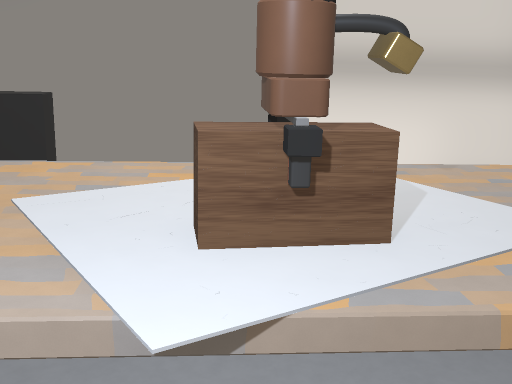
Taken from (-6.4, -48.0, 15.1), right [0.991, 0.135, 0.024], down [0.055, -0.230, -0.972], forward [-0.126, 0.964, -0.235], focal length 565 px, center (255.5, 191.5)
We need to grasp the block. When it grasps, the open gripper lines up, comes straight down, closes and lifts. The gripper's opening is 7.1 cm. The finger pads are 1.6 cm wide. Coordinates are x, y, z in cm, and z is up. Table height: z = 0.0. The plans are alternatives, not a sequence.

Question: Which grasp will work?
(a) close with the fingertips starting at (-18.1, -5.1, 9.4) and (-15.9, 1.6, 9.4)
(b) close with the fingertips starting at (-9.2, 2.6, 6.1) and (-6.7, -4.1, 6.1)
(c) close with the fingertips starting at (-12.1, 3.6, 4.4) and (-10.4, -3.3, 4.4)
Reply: (b)

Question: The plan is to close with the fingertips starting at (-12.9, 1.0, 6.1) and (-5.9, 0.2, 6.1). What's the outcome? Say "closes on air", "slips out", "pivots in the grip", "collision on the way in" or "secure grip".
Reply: collision on the way in

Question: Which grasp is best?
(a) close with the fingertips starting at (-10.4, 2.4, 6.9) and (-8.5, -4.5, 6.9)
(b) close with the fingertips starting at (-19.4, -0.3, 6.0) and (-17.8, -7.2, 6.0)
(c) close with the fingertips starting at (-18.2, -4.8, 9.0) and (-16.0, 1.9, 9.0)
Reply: (a)

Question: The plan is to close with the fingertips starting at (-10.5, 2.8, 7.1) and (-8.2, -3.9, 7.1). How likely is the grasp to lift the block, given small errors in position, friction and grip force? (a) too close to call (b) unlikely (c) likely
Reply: a
